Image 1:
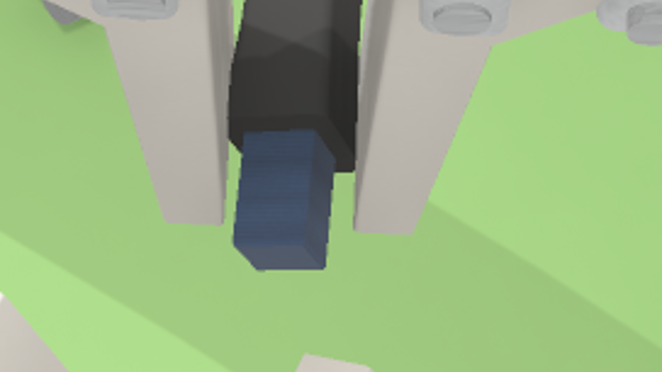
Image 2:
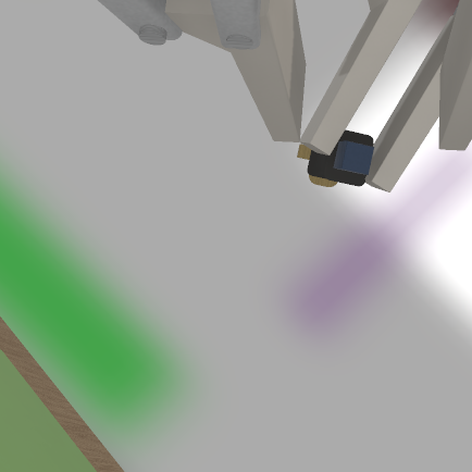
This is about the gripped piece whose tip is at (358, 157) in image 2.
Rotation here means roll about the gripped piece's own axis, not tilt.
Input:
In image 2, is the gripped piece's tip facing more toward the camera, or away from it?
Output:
toward
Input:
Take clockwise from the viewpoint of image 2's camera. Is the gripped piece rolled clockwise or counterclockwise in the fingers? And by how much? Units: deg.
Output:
counterclockwise, 19°
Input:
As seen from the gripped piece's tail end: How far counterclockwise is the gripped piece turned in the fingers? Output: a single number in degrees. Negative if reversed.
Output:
-19
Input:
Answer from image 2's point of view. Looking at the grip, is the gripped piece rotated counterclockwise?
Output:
yes
